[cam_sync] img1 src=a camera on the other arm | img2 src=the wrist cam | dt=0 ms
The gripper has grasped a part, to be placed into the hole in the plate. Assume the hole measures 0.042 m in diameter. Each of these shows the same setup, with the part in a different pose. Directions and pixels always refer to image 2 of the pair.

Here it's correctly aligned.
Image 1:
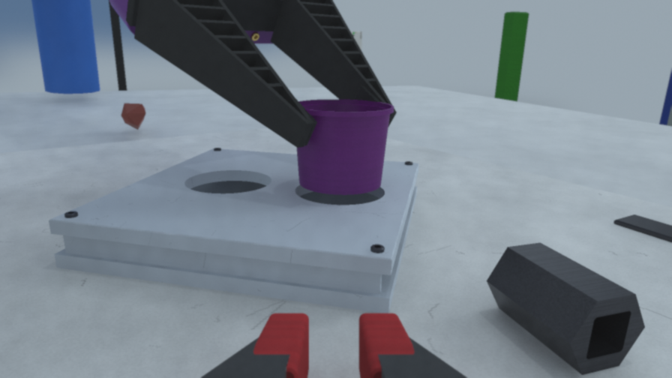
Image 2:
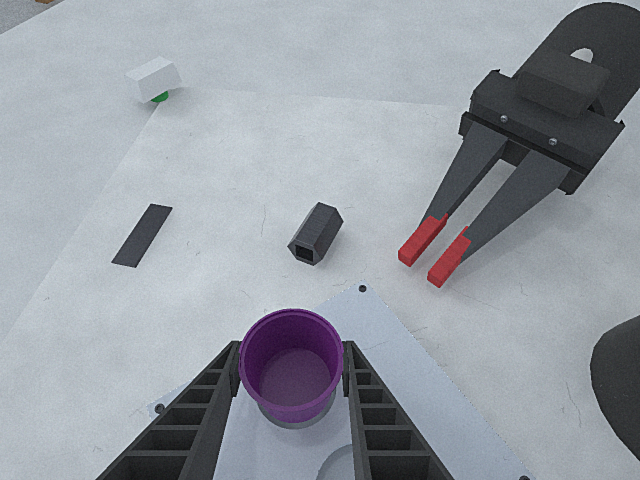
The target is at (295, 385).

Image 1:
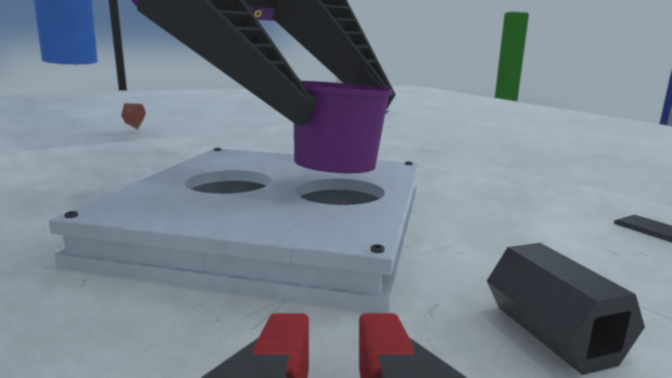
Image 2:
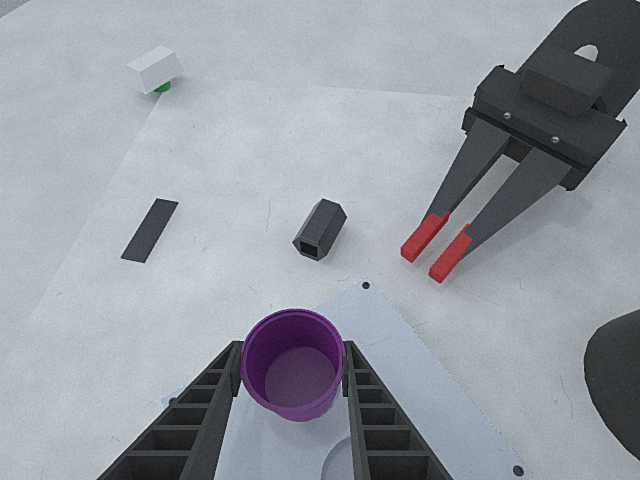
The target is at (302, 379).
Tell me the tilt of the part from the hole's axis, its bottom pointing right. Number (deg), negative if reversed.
3

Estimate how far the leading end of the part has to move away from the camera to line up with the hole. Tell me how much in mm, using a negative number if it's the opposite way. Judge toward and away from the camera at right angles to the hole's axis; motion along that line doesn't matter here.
3.9

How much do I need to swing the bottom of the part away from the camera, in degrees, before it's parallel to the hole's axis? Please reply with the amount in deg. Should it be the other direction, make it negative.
2
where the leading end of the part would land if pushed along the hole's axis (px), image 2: (301, 387)
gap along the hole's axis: 12.2 mm

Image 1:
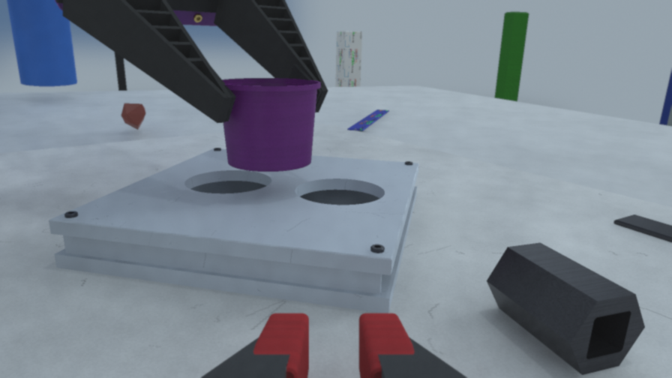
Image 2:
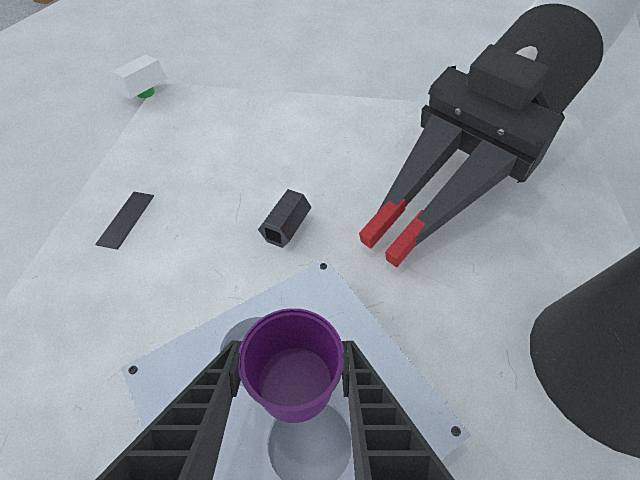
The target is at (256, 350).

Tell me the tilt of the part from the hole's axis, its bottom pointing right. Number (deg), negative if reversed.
0

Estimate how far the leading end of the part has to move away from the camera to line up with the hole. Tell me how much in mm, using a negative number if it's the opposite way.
28.5

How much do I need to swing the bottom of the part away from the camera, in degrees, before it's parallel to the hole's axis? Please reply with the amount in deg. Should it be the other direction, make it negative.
0
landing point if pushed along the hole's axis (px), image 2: (296, 391)
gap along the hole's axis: 13.4 mm

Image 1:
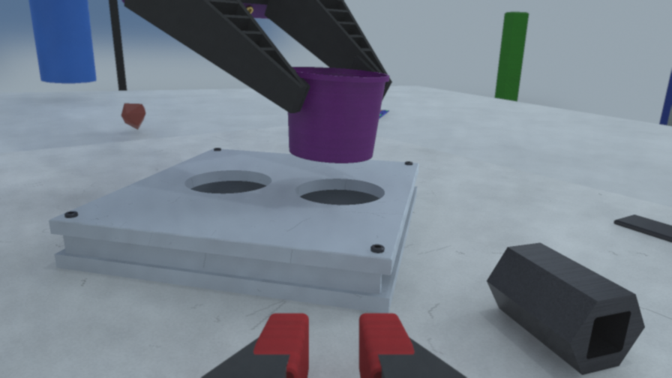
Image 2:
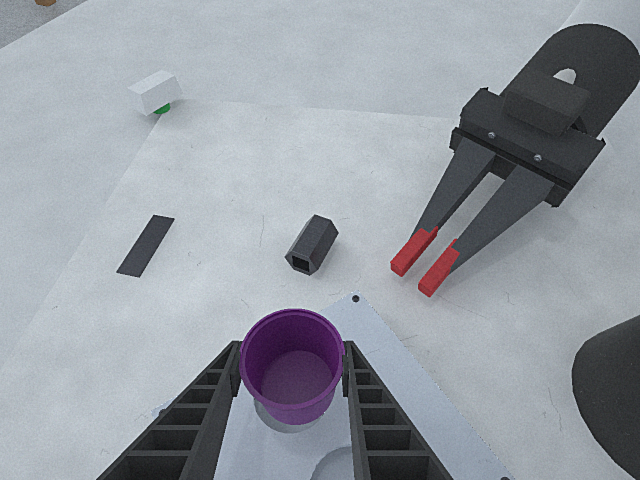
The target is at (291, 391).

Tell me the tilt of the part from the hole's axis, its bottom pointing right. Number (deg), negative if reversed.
1

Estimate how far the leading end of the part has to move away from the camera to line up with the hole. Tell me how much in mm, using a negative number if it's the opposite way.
3.1

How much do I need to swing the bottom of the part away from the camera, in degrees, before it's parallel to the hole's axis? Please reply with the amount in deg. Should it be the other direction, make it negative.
3
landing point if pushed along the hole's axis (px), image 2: (298, 395)
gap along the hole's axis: 18.4 mm
